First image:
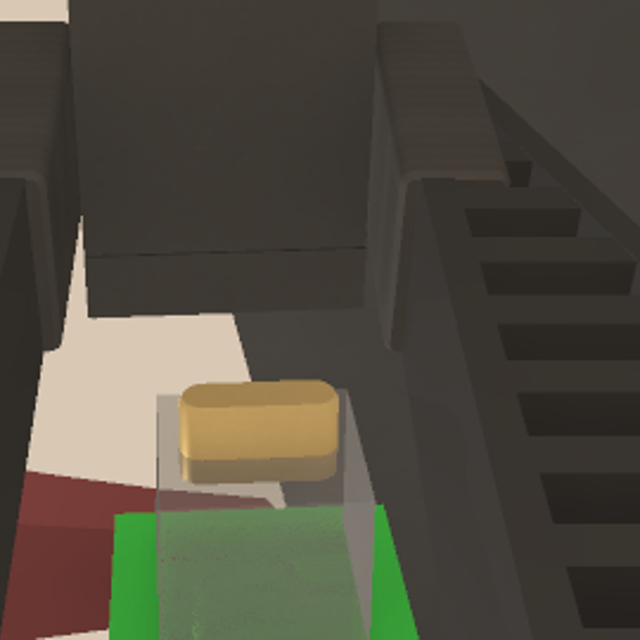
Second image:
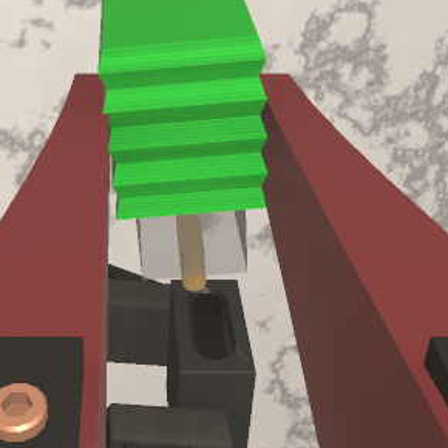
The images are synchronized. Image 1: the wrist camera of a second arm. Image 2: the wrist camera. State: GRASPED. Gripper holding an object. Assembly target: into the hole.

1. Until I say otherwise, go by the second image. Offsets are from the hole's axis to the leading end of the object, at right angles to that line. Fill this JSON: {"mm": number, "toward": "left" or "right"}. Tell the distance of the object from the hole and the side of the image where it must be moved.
{"mm": 4.6, "toward": "right"}
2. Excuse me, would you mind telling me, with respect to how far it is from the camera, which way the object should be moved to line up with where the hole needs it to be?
Nearer the camera
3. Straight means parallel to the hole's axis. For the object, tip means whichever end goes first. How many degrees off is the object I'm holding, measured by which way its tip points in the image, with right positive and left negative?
6°
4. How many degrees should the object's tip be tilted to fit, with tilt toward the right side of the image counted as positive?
-6°
